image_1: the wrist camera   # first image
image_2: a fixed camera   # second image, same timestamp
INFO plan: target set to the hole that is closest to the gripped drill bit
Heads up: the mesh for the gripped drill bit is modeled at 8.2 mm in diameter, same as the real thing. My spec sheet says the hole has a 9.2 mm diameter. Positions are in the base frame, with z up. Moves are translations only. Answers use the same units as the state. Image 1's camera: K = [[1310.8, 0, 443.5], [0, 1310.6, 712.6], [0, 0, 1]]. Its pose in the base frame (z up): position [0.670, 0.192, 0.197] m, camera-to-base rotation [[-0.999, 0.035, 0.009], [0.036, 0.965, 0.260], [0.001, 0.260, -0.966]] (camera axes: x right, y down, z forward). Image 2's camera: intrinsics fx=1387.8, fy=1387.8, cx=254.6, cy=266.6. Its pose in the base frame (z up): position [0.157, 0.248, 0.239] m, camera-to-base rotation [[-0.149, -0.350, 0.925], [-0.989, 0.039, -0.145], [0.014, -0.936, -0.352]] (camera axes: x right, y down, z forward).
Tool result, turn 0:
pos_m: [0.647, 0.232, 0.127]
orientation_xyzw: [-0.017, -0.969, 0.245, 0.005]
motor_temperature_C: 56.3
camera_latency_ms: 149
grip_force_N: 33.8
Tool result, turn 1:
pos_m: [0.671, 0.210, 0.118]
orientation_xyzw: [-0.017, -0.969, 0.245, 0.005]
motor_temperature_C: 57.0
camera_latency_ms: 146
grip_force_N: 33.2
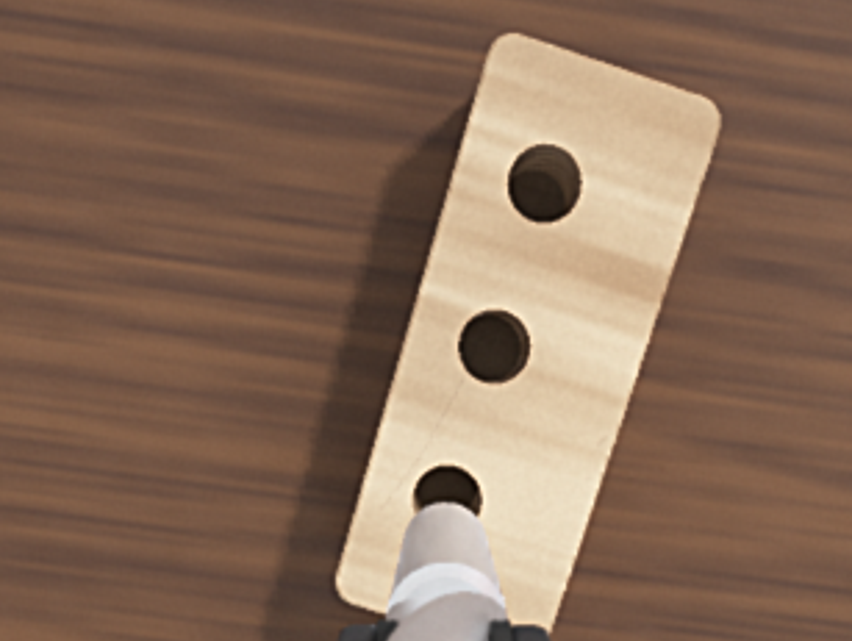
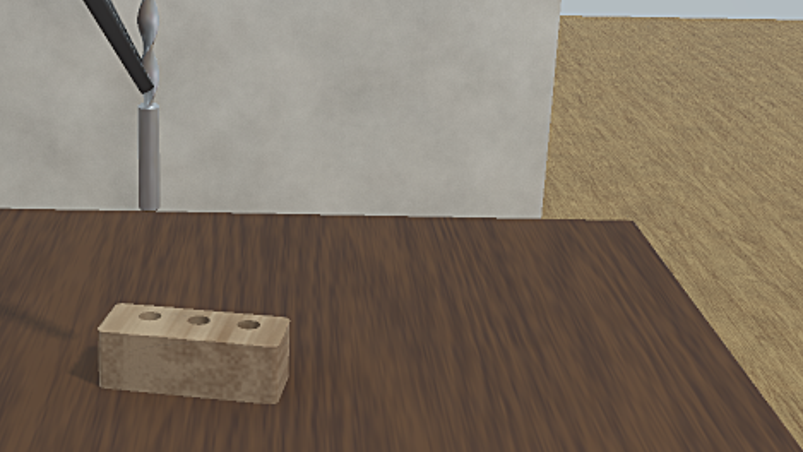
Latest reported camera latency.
146 ms

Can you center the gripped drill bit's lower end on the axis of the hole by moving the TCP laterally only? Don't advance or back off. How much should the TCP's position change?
[0.000, 0.000, 0.000]

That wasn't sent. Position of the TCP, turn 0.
[0.647, 0.232, 0.127]

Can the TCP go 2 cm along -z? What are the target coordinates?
[0.671, 0.210, 0.098]
